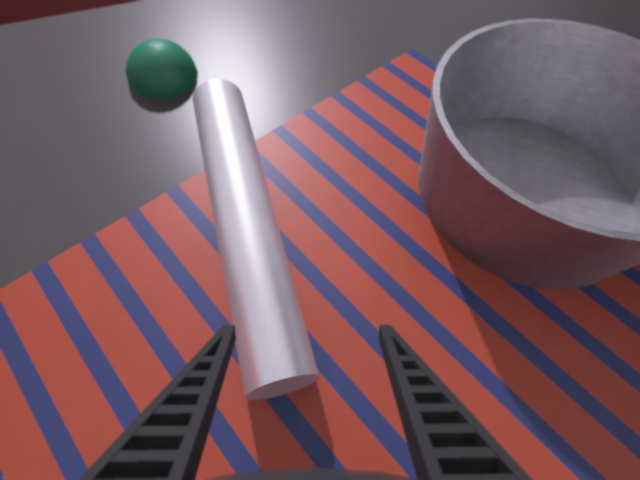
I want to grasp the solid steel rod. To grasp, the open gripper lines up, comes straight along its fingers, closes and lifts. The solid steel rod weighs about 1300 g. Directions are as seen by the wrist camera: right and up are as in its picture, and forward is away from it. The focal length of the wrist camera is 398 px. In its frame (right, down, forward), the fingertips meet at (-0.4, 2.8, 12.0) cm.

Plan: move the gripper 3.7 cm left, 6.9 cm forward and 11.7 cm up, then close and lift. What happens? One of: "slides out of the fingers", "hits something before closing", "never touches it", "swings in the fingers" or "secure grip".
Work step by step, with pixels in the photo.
Open fingertips: (188, 50) and (280, 52)
Their height above the table: 8.2 cm
Way in: clear.
Between the pads: nothing. They close 6.1 cm to the side of it.
Answer: never touches it

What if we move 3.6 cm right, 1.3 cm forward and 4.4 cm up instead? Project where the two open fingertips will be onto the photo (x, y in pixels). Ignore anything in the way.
(353, 190) and (481, 191)

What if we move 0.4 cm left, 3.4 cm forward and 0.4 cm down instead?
(243, 322) and (354, 321)

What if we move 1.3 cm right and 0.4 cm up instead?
(279, 319) and (422, 319)

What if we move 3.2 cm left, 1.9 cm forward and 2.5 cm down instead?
(153, 392) and (278, 391)

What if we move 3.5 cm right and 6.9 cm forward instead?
(341, 298) and (431, 298)

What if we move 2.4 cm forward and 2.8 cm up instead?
(249, 238) and (369, 239)

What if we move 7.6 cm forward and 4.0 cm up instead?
(268, 215) and (356, 215)
